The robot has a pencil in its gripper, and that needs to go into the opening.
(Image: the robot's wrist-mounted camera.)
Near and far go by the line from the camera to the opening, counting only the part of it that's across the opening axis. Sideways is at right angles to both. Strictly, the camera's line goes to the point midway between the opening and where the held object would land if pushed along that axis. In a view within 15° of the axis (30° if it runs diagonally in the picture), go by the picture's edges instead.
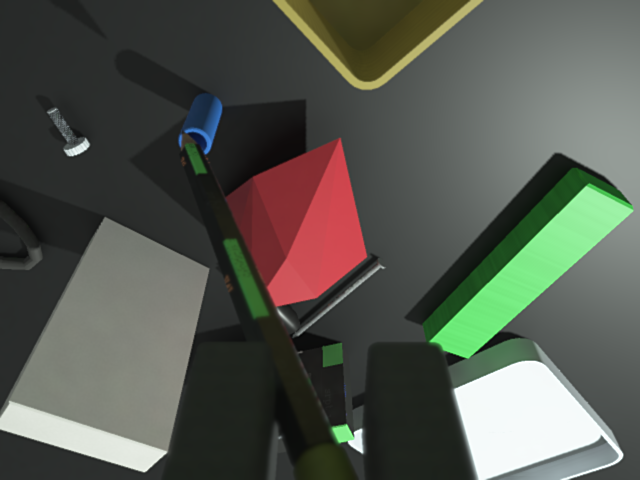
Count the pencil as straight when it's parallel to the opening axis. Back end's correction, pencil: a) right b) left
b
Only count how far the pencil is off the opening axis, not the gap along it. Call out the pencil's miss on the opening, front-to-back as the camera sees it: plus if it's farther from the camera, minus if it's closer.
-5.1 mm
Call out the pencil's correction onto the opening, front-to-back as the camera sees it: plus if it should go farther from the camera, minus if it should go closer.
+5.1 mm
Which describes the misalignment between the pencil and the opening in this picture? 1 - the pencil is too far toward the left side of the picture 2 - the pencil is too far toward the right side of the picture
1
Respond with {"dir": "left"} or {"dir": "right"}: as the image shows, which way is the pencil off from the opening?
{"dir": "left"}
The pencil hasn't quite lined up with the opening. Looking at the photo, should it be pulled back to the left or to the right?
It should be pulled back to the right.
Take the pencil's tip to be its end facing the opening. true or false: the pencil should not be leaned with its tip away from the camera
true
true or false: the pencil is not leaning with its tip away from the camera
false
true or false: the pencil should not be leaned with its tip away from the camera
true
